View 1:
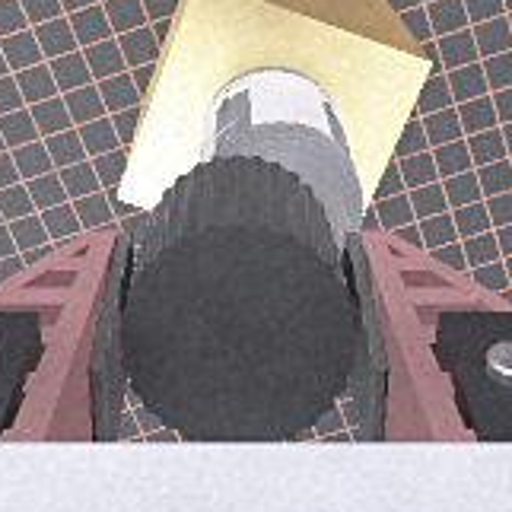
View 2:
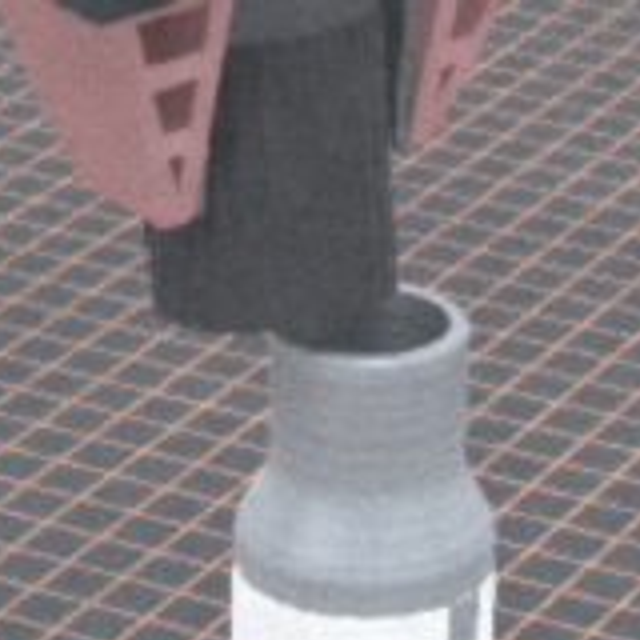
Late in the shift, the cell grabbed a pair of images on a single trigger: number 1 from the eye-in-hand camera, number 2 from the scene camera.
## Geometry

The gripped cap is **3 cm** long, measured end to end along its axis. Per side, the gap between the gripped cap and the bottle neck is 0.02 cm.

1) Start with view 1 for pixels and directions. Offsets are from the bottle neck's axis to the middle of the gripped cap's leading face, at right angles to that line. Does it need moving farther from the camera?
Yes.
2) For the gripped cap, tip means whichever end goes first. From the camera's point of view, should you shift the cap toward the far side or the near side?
The far side
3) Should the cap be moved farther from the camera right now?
Yes
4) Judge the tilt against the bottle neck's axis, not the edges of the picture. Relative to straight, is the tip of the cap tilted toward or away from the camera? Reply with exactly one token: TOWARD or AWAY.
AWAY
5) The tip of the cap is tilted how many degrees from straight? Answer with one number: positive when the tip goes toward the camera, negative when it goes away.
-8°
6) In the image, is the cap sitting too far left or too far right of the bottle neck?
Left
